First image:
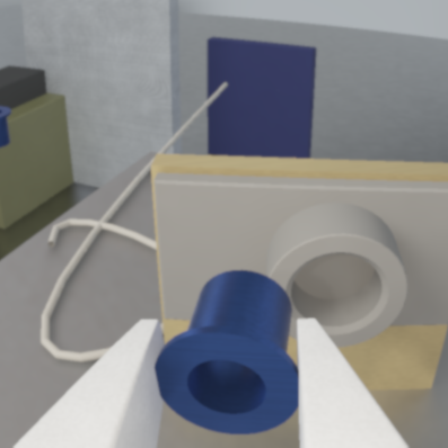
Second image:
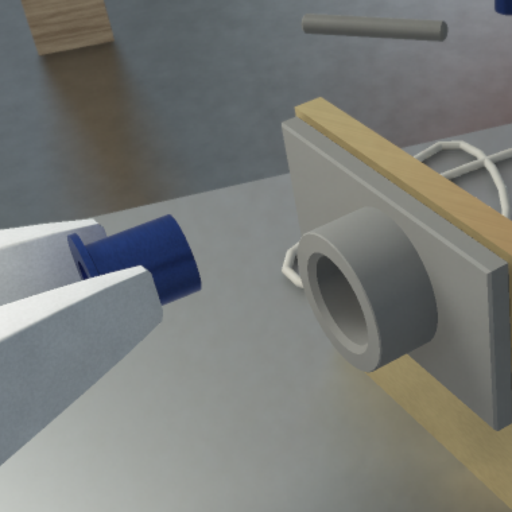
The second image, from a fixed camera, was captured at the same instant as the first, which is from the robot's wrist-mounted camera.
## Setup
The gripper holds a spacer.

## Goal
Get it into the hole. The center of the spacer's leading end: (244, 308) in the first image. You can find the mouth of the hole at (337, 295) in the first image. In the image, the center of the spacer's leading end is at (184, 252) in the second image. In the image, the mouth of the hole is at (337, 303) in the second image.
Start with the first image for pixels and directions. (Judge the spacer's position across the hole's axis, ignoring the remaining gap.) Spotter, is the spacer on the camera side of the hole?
Yes
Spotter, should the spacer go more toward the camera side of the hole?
No
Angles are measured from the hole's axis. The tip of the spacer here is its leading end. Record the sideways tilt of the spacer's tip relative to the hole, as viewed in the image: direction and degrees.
Right, 5°
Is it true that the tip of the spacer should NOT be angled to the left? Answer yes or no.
no
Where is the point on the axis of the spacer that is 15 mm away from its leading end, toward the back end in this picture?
(235, 350)
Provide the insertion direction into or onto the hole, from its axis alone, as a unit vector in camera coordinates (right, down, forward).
[0.03, -0.38, 0.93]
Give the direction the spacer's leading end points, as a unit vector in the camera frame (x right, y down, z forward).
[0.11, -0.38, 0.92]
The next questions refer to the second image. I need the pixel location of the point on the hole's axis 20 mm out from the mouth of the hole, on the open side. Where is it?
(275, 334)
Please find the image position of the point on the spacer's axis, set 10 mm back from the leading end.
(149, 266)
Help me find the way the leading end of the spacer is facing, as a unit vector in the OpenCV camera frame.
[0.86, -0.38, 0.34]
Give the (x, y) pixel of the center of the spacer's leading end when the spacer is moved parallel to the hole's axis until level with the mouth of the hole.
(280, 210)
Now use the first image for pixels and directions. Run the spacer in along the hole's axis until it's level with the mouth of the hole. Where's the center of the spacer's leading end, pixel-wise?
(250, 241)
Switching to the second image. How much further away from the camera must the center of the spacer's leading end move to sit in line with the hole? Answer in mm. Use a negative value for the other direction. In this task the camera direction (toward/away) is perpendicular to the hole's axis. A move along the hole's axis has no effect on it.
-9.3
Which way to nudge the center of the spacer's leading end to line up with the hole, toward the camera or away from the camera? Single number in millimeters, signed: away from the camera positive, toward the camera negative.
-9.3
